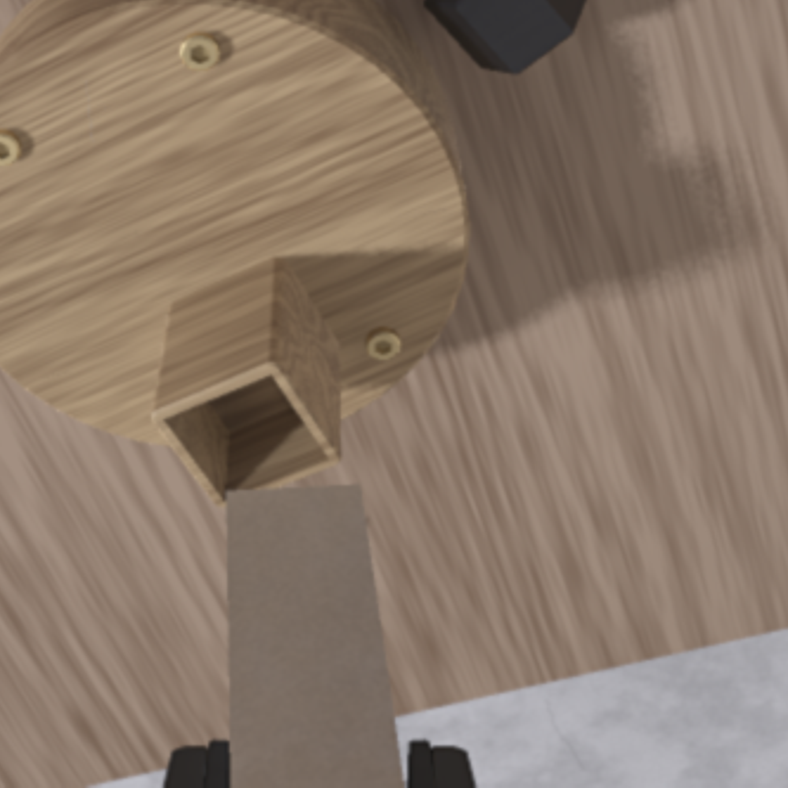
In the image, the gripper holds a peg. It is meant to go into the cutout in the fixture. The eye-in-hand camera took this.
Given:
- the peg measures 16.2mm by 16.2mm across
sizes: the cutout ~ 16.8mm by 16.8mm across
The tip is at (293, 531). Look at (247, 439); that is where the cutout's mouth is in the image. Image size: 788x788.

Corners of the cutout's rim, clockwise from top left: (162, 419), (271, 374), (329, 459), (223, 501)
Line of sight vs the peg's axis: 44 deg
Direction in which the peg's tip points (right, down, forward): [-0.07, -0.44, 0.90]
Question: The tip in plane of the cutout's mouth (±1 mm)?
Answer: No
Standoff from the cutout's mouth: 19.1 mm
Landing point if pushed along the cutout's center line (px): (296, 427)
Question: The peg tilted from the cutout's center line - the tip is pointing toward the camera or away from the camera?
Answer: Away
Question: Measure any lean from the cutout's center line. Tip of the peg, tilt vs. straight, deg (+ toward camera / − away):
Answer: -2°
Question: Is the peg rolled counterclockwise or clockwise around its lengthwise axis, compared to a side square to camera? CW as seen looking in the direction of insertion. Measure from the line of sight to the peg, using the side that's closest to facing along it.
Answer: Clockwise
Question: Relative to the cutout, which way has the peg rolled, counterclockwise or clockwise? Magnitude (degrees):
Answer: 28 deg clockwise
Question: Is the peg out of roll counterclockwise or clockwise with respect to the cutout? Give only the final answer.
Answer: Clockwise
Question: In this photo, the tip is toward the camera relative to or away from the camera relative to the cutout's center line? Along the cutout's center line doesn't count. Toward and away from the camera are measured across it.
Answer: Toward
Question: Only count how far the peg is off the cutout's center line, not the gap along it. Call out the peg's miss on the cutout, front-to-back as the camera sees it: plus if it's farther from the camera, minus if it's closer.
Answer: -2.6 mm
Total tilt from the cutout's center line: 5 deg
